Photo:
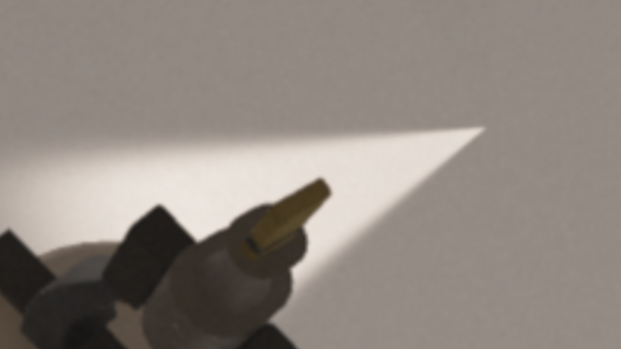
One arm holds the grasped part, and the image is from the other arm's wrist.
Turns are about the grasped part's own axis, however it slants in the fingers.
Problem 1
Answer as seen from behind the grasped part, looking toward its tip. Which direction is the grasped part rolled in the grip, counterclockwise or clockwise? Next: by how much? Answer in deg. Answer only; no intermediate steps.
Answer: counterclockwise, 9.6°

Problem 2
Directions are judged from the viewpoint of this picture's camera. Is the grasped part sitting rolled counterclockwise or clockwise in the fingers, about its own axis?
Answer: clockwise

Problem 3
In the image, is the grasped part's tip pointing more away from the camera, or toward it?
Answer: toward

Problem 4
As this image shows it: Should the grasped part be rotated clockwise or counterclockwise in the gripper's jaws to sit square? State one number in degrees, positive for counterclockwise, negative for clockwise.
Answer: 9.6
